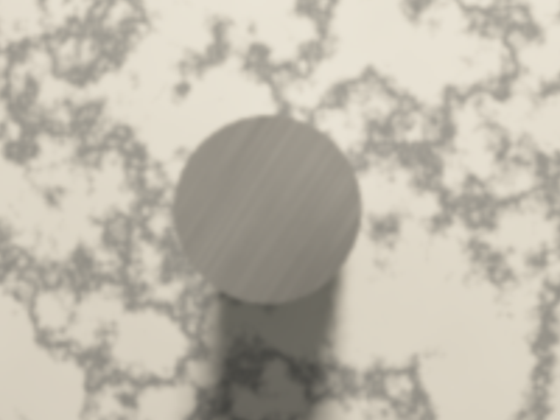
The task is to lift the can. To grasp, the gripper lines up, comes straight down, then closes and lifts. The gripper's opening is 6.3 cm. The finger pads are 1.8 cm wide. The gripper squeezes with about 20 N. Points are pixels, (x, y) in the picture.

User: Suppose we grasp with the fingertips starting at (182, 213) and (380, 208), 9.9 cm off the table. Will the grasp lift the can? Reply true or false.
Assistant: true
